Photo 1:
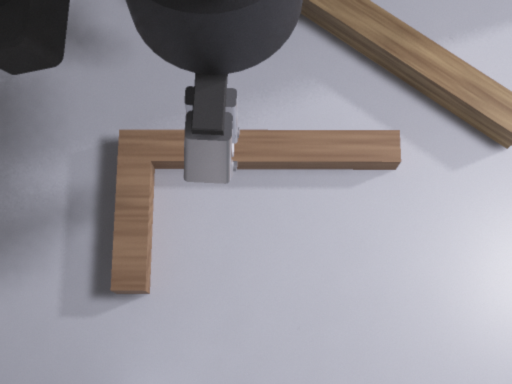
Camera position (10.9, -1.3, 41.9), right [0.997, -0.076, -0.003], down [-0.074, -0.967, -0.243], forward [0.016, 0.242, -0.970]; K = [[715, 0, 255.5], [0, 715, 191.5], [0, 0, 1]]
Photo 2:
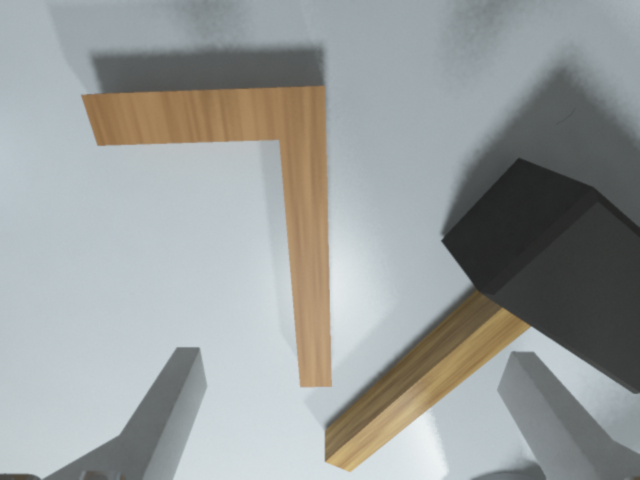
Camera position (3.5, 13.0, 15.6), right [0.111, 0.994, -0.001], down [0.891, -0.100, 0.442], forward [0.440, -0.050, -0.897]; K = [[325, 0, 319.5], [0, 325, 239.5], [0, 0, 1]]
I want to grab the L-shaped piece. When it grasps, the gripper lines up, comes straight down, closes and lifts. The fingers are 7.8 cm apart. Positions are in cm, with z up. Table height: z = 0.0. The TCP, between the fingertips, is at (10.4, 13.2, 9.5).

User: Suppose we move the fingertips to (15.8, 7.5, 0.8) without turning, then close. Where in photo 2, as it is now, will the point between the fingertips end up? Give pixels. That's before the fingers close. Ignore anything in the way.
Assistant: (248, 324)

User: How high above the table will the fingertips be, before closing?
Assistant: 0.8 cm

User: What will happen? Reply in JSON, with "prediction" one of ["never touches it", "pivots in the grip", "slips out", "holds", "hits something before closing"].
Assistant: {"prediction": "hits something before closing"}
